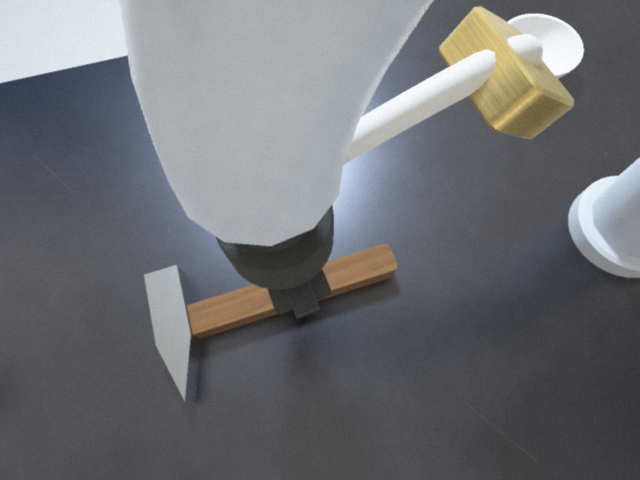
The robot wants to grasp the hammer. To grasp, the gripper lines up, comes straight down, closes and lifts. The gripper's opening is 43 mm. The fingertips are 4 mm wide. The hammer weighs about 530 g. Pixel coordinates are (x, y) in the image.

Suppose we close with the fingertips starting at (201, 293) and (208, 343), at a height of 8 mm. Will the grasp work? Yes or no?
Yes
